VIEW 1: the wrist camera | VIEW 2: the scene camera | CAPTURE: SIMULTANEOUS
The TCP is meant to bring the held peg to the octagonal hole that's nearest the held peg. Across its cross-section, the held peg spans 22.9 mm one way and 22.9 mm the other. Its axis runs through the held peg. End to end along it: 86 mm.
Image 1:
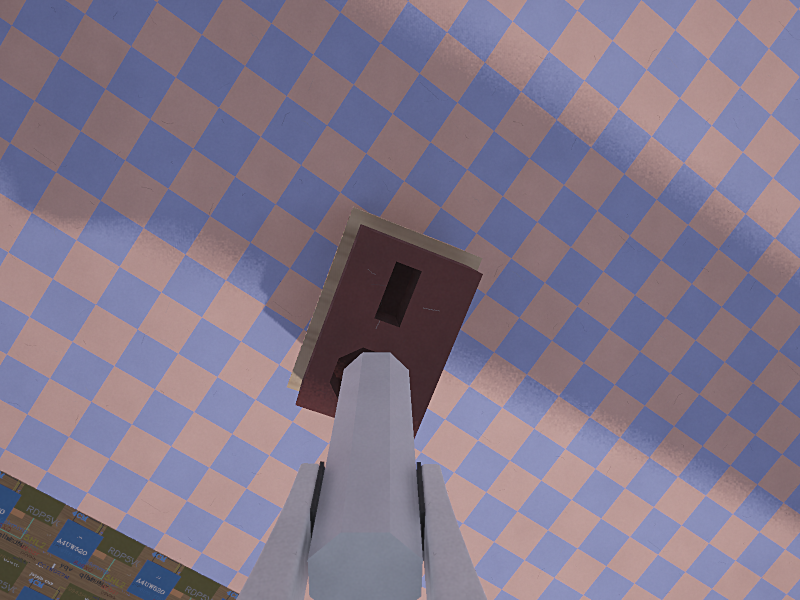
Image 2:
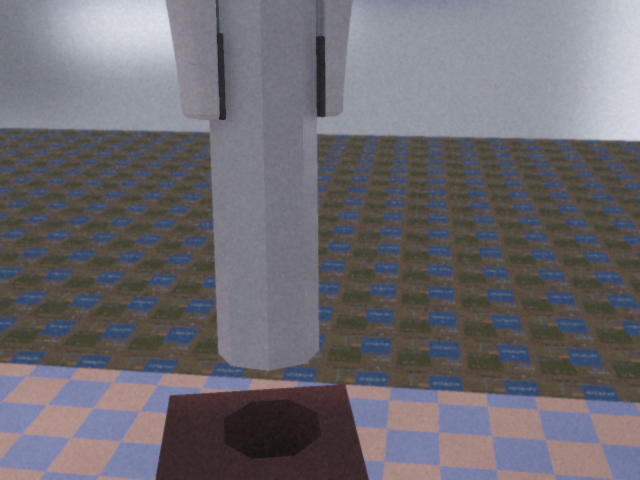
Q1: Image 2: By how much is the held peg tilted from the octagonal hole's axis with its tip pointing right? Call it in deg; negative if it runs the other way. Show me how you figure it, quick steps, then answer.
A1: Tip at (268, 351)
50 mm back along its center line: (264, 148)
If it were straight, that would be at (261, 153)
The difference has a component of 3.3 px right
At about 4.4 px/mm, that's 3.3 / 4.4 = 0.7 mm
Its rear end leans asin(0.7 / 50) = 1° that way, so its tip points left
Answer: -1
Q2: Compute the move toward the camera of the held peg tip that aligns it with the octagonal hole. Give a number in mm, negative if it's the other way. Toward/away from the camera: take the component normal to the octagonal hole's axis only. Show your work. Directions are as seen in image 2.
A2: Image 2: tip at (268, 351), octagonal hole at (271, 427)
Image 1: tip at (376, 381), octagonal hole at (364, 380)
Let g be the gap along the axis, d the offset away from image 2's camera, and s the offset to the right in image 2
s ≈ 0.1 mm
In image 2 it looks 18.1 mm out along the axis: 0.82 g + 0.57 d = 18.1
In image 1 it looks 0.8 mm out along the axis: 0.33 g + 0.85 d - 0.4 s = 0.8
Solving: g = 29.3 mm, d = -10.4 mm
Answer: -10.4
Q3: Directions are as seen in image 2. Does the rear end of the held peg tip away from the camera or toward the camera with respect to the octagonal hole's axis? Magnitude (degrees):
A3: Away, 9°
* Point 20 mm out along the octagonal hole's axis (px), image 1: (365, 398)
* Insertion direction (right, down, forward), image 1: [-0.09, -0.19, 0.98]
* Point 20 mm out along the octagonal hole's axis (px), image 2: (269, 363)
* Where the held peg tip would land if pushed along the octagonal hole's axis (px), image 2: (272, 450)
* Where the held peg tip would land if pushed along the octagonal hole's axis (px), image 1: (373, 358)
